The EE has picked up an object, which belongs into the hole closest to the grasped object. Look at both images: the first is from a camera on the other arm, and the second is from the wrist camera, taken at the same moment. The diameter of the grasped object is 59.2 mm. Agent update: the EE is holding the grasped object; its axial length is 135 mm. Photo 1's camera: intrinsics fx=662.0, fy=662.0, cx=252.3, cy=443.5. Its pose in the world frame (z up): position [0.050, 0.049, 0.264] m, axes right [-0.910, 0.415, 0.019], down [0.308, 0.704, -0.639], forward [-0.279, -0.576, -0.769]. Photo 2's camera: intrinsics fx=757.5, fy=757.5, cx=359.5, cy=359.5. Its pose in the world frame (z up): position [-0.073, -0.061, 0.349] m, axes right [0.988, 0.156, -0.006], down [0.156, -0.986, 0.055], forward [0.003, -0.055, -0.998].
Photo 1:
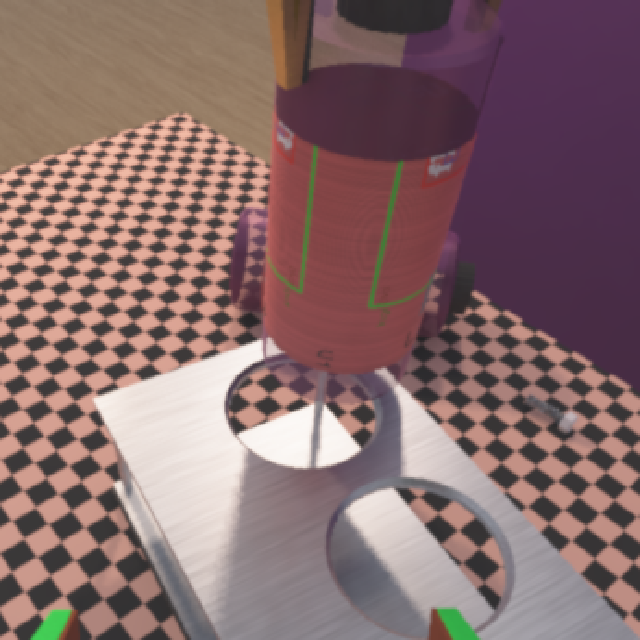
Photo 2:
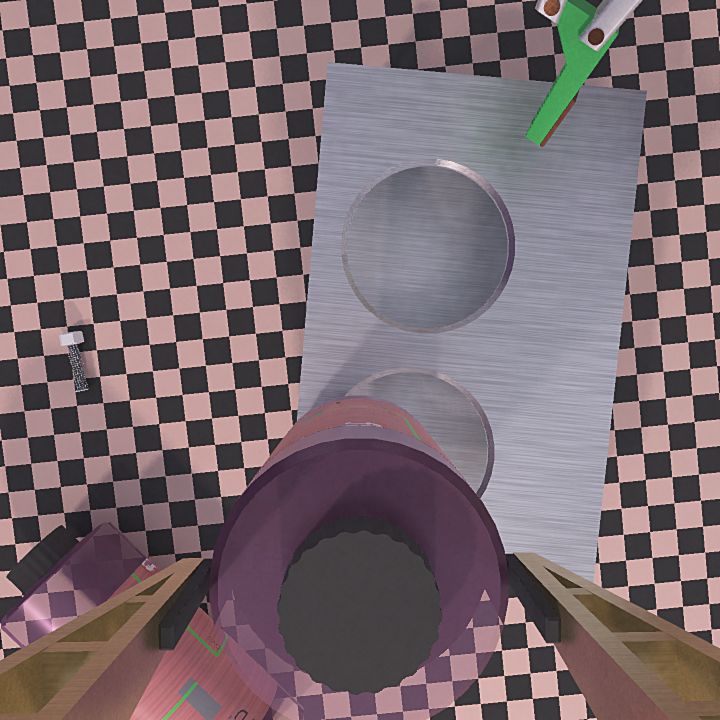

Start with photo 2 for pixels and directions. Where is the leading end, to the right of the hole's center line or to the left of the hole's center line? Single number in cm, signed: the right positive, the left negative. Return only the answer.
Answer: -1.91
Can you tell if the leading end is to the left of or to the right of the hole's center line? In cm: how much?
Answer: left, 1.91 cm
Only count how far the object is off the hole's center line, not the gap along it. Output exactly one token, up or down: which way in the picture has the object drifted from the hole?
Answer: down
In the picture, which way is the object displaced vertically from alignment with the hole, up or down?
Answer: Down
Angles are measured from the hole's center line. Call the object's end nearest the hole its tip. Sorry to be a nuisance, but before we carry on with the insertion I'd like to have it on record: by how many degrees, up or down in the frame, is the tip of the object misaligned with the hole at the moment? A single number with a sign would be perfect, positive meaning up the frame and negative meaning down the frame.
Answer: -1.8°
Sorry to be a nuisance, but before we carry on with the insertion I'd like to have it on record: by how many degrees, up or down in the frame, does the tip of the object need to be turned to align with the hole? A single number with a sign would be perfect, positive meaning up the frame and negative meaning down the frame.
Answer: +1.8°
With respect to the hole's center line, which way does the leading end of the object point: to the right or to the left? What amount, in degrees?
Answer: left, 0.7°
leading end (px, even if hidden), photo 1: [334, 353]
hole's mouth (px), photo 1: [302, 405]
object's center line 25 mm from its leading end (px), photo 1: [342, 305]
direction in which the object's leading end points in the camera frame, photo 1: [-0.03, 0.61, 0.79]
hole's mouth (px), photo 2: [408, 452]
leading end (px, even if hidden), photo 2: [357, 477]
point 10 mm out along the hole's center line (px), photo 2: [410, 457]
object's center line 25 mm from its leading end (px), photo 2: [357, 491]
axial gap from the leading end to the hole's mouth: 1.48 cm
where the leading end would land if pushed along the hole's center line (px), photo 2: [357, 469]
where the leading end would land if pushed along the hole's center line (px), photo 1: [330, 379]
